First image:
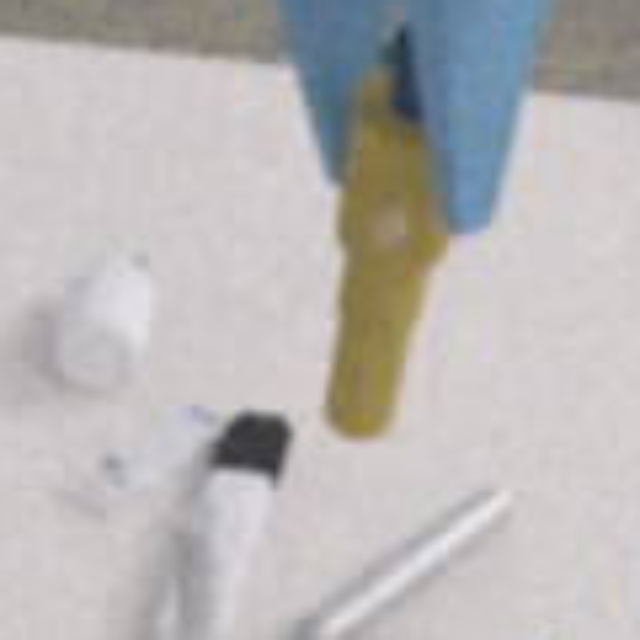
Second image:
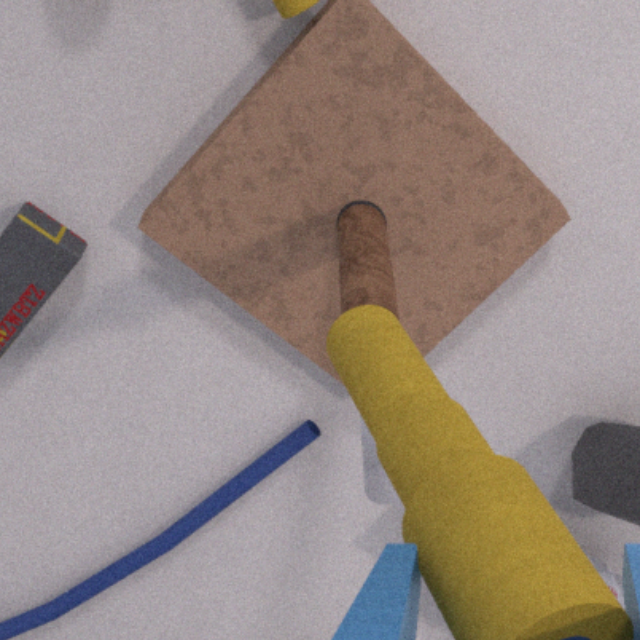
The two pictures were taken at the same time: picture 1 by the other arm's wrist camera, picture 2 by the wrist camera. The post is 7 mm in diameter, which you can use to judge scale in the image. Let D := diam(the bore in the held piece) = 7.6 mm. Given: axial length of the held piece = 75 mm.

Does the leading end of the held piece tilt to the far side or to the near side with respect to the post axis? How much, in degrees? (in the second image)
near side, 4°
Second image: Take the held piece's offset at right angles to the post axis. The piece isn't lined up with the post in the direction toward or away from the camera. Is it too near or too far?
Too near
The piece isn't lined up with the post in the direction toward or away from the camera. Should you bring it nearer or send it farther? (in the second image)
Farther
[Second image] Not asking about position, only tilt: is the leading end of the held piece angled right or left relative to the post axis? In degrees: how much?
left, 15°
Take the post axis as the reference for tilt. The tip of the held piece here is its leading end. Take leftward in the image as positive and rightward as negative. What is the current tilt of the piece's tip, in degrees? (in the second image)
15°
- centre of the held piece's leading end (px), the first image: (358, 414)
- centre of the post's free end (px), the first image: (197, 515)
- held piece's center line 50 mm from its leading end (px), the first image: (402, 182)
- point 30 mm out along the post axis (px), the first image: (193, 349)
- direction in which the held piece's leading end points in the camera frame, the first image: [-0.04, 0.65, 0.76]
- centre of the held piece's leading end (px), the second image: (363, 338)
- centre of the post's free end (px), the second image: (385, 487)
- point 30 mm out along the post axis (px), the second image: (397, 612)
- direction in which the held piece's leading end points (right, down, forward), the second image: [-0.42, -0.60, 0.69]
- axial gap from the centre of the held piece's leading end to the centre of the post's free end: 5.8 mm
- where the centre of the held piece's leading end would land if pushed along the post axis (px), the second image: (362, 320)
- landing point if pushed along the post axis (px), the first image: (357, 444)
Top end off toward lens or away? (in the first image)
toward
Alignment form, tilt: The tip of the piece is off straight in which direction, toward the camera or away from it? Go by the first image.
The tip is off straight by 15° away from the camera.
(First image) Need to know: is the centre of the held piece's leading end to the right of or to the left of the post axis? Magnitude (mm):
right, 24.8 mm
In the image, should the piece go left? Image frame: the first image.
Yes
